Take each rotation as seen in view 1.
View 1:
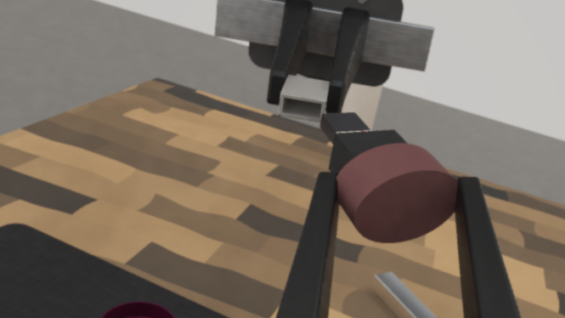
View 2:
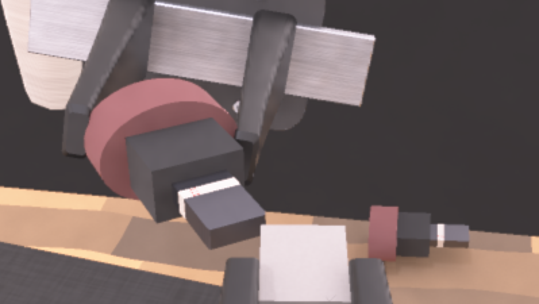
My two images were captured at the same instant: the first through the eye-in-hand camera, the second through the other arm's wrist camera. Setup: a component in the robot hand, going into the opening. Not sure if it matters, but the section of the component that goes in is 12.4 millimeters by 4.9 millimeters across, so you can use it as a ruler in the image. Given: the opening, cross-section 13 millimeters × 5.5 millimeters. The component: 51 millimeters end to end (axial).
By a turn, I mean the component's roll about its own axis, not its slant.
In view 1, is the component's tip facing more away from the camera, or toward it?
Away
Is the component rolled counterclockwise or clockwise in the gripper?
Clockwise
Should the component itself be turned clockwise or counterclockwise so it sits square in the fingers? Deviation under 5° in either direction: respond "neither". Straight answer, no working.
Counterclockwise
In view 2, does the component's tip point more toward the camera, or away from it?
Toward
